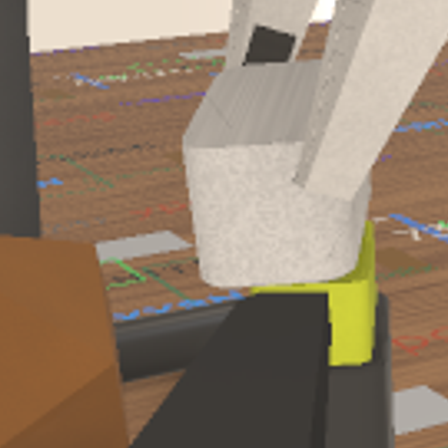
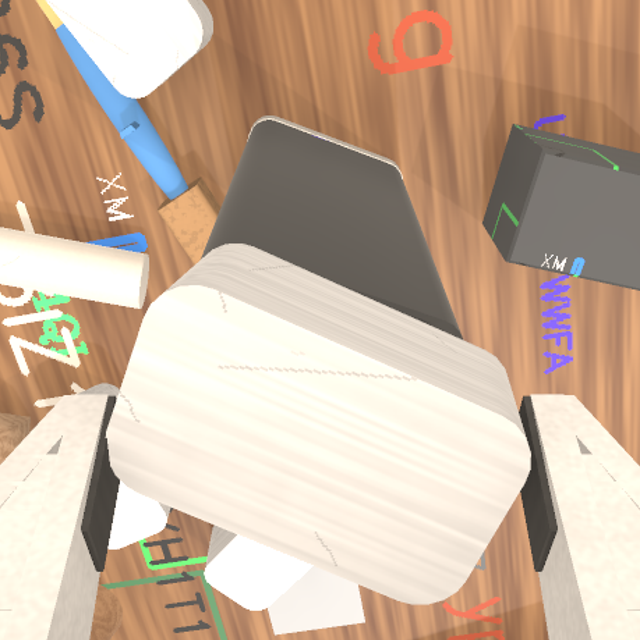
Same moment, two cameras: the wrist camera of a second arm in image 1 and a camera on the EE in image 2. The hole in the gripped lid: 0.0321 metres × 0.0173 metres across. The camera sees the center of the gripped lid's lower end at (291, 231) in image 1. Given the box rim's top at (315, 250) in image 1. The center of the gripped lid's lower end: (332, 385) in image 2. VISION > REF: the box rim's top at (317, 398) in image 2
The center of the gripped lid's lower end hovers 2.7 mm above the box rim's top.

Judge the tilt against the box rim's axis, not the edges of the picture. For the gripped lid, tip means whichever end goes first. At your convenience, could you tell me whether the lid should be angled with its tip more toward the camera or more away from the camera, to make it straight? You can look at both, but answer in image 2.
Toward

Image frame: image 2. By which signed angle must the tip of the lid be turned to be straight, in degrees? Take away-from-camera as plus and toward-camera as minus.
-6°

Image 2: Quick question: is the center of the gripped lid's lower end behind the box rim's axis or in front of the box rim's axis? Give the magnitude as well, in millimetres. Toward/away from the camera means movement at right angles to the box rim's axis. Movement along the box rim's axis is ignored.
3 mm in front

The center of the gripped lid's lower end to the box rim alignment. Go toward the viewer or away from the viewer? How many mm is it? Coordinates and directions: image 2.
3 mm away

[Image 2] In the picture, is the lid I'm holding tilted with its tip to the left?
No

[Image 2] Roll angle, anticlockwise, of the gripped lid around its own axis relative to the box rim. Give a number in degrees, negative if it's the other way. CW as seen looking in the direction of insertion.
-3

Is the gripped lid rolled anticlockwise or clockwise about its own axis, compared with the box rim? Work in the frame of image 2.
clockwise

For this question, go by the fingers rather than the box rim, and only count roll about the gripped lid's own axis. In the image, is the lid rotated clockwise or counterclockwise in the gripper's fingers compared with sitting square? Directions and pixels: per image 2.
clockwise

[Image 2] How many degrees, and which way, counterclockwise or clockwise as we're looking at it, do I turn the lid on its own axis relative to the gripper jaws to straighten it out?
23 degrees counterclockwise
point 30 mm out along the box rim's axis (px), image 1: (306, 37)
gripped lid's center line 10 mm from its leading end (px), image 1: (282, 164)
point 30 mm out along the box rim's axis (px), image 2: (316, 555)
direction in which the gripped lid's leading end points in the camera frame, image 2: [0.10, -0.44, 0.89]
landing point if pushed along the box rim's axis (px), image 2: (331, 374)
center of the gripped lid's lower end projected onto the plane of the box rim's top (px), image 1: (292, 250)
